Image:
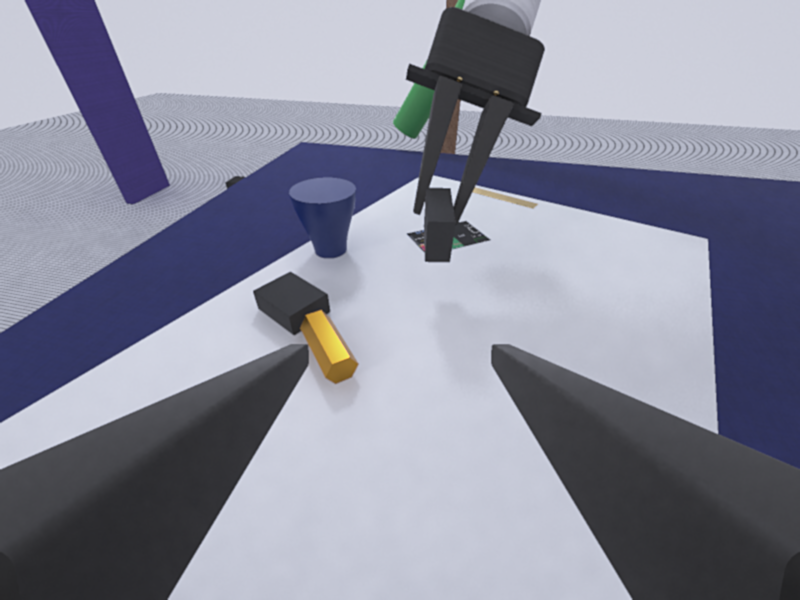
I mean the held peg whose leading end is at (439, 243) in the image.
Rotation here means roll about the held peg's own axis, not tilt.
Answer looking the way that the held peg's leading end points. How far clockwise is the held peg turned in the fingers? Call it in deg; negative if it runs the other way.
15

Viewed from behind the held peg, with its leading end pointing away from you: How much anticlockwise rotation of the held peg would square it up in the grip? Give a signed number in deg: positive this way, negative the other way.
15

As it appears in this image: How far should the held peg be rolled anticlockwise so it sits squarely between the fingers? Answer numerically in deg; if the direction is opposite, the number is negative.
-15

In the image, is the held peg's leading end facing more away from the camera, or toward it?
toward
